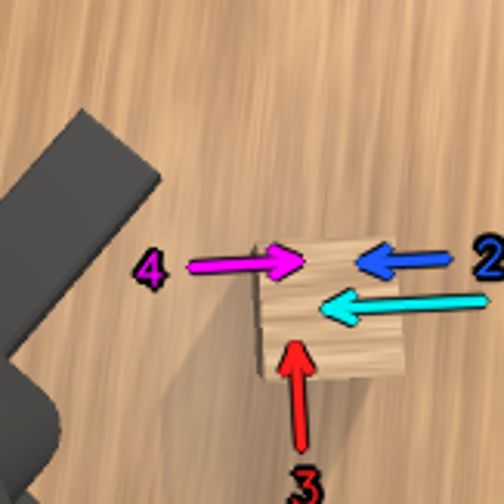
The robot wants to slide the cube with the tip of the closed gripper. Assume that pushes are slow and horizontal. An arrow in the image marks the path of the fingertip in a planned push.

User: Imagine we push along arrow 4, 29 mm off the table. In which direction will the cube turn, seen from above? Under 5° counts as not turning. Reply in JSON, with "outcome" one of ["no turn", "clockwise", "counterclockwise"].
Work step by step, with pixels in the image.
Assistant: The push goes from (192, 267) to (298, 261).
In the image, it goes mostly right.
The center of mass is at (321, 308). Projected to the push's height, it's at (327, 308).
The push's line passes above the center of mass.
Pushing right, above the center of mass, turns it clockwise.
Answer: {"outcome": "clockwise"}
